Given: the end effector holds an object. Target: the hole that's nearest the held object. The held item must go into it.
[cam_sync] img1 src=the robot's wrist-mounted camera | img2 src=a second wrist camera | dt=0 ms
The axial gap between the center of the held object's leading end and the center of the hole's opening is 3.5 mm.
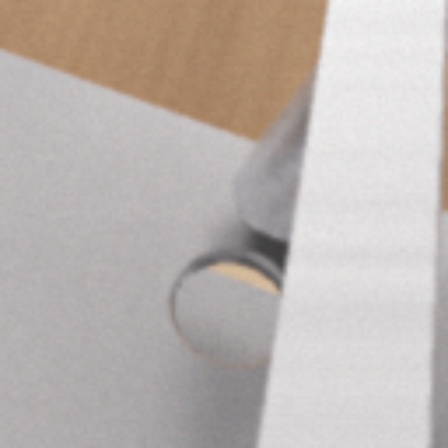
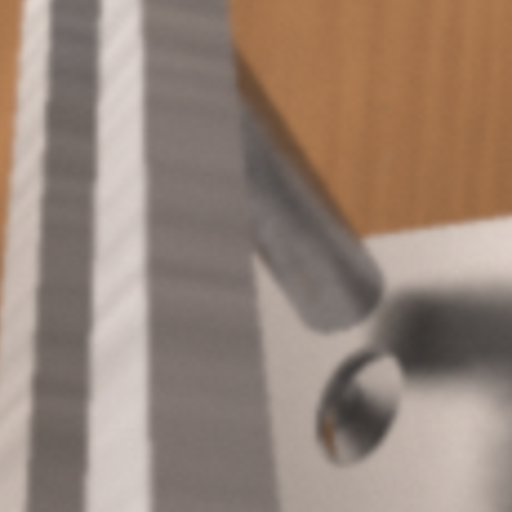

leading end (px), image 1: [269, 206]
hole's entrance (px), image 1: [234, 306]
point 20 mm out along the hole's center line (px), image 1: [293, 150]
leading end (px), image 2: [345, 302]
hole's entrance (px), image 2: [358, 404]
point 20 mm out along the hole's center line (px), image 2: [158, 290]
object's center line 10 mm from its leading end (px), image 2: [286, 213]
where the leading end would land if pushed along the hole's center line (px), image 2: [377, 321]
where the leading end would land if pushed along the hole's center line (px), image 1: [260, 231]

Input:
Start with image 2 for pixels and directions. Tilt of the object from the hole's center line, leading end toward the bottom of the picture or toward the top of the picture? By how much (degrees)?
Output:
20° down

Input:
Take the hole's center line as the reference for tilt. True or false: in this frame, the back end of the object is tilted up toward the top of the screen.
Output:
True

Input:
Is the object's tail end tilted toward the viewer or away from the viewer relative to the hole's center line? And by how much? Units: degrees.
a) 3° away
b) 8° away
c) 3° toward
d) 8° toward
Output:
d

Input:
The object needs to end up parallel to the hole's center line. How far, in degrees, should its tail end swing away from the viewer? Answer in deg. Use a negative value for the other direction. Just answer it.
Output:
+8

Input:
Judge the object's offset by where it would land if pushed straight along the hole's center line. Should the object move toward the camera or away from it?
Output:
toward

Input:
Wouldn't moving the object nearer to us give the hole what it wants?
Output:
Yes
